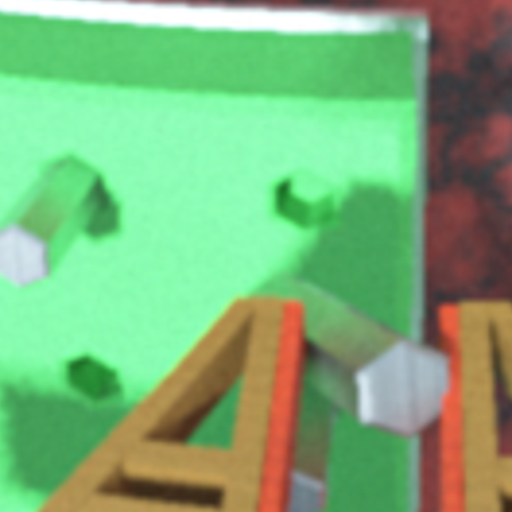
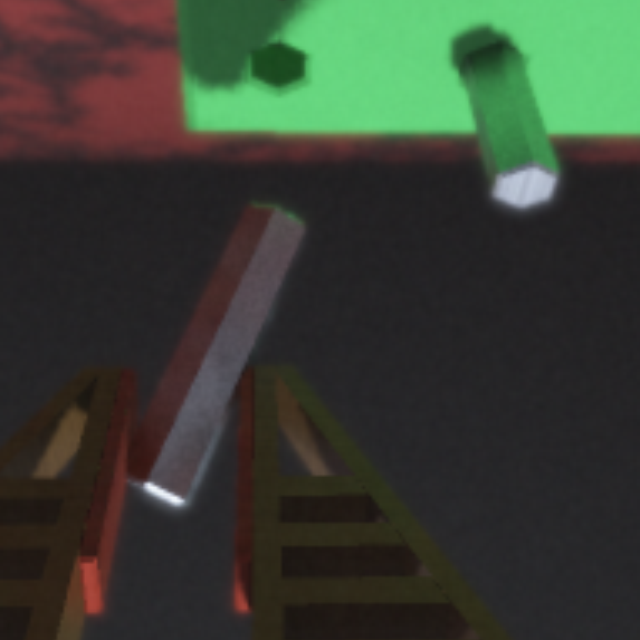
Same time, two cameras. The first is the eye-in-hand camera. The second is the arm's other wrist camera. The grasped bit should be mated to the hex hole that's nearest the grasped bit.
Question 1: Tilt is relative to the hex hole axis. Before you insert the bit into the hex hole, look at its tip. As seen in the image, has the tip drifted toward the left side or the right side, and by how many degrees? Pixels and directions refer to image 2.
The right side, 24 degrees
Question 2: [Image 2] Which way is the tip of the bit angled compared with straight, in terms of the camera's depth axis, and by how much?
Toward the camera, 18°
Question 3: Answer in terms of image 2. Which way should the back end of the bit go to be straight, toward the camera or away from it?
Toward the camera, by 18°.
